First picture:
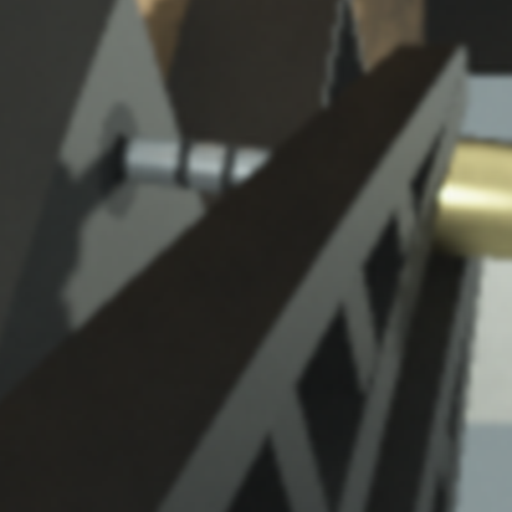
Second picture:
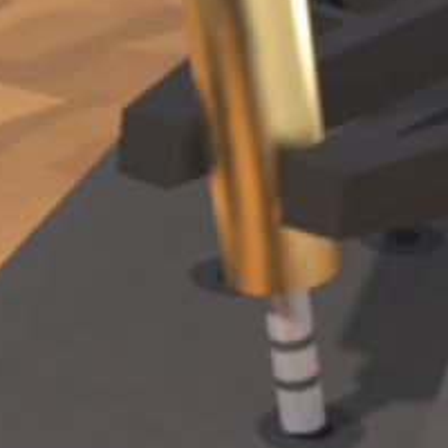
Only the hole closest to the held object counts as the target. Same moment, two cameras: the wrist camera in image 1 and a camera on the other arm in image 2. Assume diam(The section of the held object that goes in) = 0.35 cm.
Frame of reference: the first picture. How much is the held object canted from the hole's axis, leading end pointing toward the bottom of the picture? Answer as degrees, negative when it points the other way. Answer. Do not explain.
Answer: -5

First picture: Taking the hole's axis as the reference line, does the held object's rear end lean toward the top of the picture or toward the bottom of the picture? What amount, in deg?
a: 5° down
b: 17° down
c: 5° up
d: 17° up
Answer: a

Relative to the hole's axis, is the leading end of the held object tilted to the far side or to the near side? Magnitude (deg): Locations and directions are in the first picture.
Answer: near side, 7°

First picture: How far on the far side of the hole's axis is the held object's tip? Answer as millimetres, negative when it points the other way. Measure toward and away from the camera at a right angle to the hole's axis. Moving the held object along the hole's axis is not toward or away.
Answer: 0.7
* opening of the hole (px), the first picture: [120, 160]
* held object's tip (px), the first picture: [127, 158]
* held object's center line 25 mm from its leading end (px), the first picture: [450, 194]
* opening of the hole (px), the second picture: [310, 428]
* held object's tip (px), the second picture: [304, 428]
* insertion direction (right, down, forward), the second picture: [-0.01, 0.88, 0.47]
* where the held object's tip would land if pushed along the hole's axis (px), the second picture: [304, 431]
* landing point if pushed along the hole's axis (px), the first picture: [123, 157]

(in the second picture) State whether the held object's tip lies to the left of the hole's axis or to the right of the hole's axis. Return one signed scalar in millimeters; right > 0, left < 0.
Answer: -0.5

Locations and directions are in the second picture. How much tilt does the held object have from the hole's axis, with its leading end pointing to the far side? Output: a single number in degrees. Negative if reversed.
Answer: -1
